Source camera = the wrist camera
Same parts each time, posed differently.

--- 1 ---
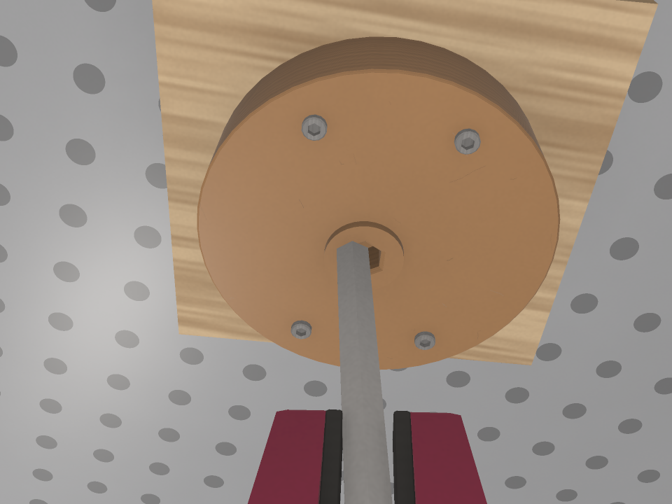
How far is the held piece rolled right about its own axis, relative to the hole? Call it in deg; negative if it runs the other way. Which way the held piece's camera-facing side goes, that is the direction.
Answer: -6
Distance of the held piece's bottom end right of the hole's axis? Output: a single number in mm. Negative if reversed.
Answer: -2
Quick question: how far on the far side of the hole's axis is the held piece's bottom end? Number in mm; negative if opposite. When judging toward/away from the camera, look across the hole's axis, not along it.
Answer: -1
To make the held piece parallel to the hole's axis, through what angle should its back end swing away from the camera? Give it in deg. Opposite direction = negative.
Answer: -1

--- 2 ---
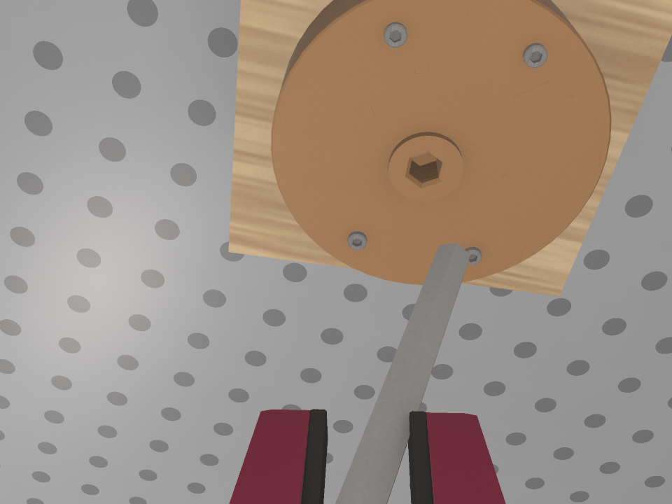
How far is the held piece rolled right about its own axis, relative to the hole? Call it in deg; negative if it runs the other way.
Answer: -1
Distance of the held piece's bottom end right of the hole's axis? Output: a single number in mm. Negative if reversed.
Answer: 3
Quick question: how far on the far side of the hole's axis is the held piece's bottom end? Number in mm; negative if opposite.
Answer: 7

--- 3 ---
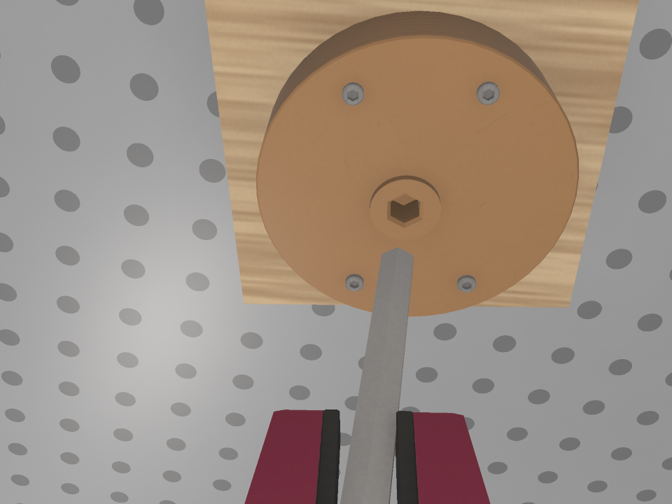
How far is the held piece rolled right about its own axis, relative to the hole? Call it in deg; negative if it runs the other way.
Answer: 0
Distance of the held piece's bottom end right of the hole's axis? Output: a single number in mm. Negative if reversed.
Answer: -2
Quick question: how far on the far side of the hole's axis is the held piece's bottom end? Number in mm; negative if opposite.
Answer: -1
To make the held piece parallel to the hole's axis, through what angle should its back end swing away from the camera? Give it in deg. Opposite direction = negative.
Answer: 1
